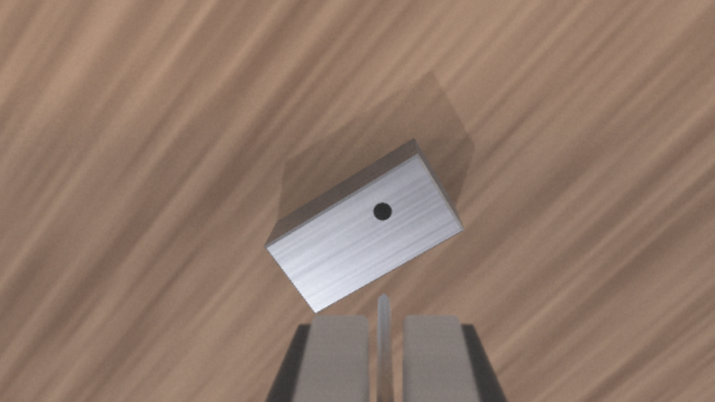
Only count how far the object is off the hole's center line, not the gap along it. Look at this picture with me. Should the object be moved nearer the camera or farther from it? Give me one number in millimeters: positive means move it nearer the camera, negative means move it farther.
+3 mm

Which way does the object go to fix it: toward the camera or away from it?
Toward the camera, 3 mm.

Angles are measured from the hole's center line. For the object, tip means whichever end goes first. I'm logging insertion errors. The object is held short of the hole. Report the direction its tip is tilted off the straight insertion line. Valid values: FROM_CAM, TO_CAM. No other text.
FROM_CAM
